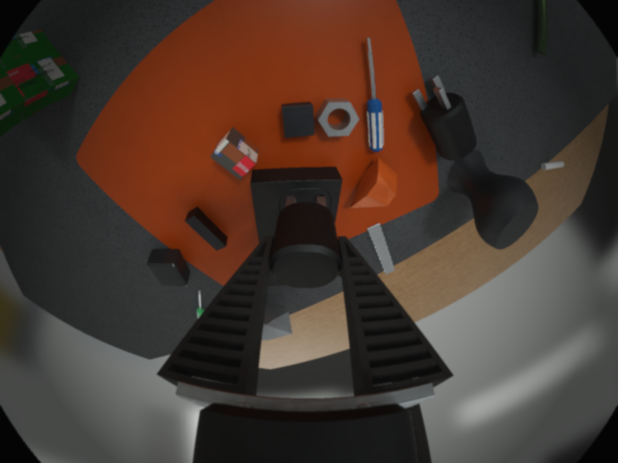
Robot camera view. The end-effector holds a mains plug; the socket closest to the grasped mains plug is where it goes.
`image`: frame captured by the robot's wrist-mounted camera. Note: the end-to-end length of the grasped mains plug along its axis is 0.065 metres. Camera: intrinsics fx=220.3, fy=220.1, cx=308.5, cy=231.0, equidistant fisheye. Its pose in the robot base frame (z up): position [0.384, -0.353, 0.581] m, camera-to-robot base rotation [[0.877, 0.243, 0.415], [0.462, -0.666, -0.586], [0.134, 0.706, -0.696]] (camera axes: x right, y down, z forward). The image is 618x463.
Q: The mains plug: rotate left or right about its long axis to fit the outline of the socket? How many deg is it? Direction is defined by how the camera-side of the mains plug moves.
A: right, 1°
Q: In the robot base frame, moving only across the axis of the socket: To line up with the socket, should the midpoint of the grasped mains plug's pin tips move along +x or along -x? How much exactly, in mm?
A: +x, 3.2 mm
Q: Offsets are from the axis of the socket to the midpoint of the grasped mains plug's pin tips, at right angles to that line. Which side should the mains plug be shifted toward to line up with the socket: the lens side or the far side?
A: the far side
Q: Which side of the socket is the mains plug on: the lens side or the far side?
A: the lens side
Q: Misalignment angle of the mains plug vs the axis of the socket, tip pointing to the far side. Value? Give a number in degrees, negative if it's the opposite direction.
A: 9
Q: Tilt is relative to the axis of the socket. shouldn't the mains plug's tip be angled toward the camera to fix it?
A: yes
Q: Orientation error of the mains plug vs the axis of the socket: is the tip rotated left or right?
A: right
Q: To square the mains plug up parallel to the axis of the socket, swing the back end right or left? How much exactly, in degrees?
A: right, 6°
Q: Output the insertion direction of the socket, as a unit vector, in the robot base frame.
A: [0.00, 0.00, -1.00]
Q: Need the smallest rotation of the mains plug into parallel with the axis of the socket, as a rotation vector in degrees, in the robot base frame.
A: [4, 10, 0]
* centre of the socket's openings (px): [305, 207]
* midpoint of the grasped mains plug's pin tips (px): [305, 208]
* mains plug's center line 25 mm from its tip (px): [305, 227]
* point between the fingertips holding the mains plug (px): [305, 240]
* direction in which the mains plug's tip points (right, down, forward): [-0.01, -0.61, 0.80]
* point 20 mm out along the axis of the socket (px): [308, 223]
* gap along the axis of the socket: 8.7 mm
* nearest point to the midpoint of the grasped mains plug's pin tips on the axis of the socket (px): [306, 214]
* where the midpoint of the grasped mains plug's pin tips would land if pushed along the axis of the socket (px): [304, 202]
